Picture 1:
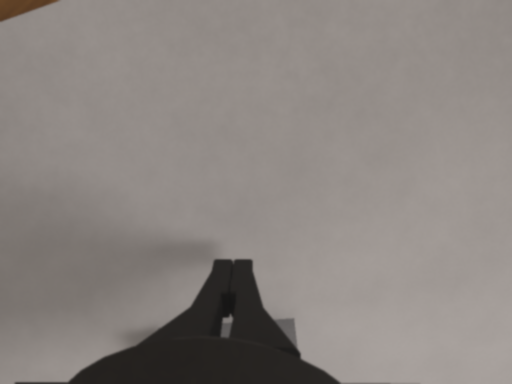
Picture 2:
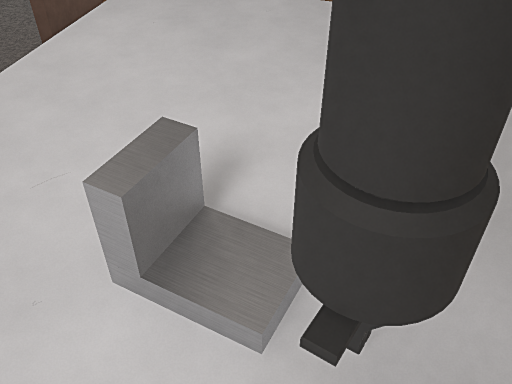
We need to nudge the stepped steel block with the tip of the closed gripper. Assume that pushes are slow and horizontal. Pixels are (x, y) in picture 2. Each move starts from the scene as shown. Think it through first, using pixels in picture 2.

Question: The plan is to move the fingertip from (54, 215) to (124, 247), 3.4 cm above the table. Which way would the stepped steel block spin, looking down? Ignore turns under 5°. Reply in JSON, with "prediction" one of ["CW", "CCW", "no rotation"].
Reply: Center of mass: (186, 235)
Looking along the push, its line passes 2.8 cm right of the center of mass.
Pushing on the right turns it counterclockwise.
Answer: {"prediction": "CCW"}

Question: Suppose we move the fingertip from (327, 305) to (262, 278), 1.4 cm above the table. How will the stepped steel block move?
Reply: Center of mass: (186, 235)
The line of the push goes through the center of mass.
That leaves almost no lever to turn it.
Answer: It slides along with almost no turn.

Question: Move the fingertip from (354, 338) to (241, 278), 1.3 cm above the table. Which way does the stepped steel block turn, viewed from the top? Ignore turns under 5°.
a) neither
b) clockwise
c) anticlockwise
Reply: Center of mass: (186, 235)
The line of the push goes through the center of mass.
That leaves almost no lever to turn it.
Answer: a
